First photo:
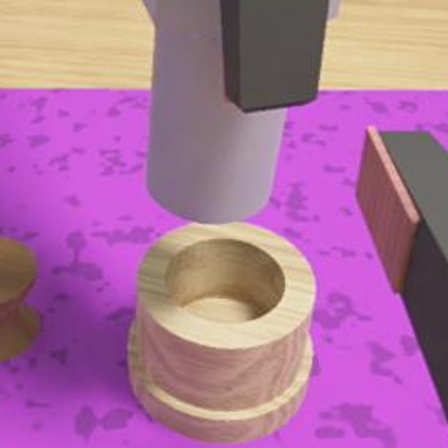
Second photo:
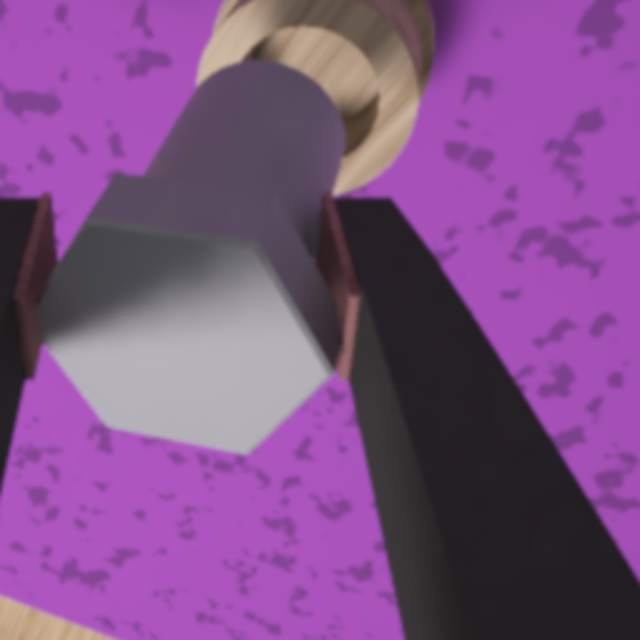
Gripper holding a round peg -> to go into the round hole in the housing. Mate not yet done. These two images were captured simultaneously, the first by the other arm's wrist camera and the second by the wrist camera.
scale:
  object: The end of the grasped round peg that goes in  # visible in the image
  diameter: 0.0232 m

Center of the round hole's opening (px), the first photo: [225, 278]
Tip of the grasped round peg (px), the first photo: [206, 190]
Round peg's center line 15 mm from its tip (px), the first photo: [215, 123]
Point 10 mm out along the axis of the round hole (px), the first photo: [228, 243]
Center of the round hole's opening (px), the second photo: [303, 100]
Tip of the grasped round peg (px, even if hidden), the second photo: [265, 131]
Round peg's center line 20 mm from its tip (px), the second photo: [233, 205]
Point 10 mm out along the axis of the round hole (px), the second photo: [295, 124]
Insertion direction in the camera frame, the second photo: [0.25, -0.54, 0.80]
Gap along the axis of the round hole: 26.4 mm
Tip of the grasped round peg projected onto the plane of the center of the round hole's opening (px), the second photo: [293, 65]
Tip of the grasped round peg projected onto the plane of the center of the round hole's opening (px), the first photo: [200, 290]
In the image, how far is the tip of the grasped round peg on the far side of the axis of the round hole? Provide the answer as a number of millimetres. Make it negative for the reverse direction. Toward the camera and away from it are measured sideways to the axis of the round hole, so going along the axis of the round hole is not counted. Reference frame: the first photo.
-4.1
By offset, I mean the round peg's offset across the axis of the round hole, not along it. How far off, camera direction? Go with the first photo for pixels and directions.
4.1 mm too close to the camera.
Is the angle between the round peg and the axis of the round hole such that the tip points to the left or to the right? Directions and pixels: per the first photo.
Left
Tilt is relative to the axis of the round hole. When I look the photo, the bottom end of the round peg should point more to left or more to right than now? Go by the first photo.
right
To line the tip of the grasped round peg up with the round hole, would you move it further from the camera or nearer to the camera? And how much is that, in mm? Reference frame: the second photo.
5.1 mm further
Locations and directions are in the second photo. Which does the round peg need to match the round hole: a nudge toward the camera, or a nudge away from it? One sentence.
It needs a nudge away from the camera.
